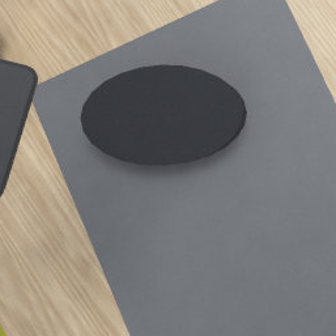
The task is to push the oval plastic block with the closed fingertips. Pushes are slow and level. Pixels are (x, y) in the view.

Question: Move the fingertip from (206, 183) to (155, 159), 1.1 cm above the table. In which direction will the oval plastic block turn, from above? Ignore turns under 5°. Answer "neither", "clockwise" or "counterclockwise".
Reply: clockwise
